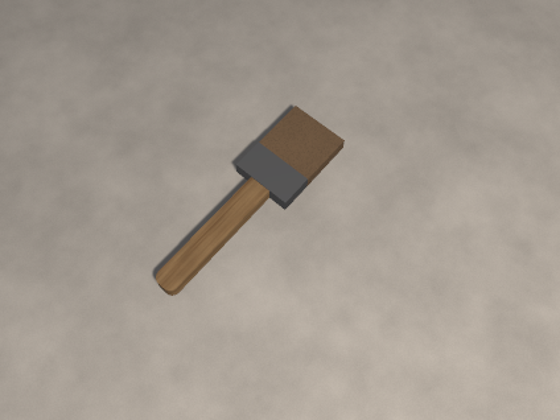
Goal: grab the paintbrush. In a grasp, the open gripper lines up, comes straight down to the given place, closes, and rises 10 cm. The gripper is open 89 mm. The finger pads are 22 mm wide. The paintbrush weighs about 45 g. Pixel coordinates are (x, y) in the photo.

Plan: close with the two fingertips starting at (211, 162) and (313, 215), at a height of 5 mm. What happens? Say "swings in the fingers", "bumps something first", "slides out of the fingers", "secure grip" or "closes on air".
secure grip
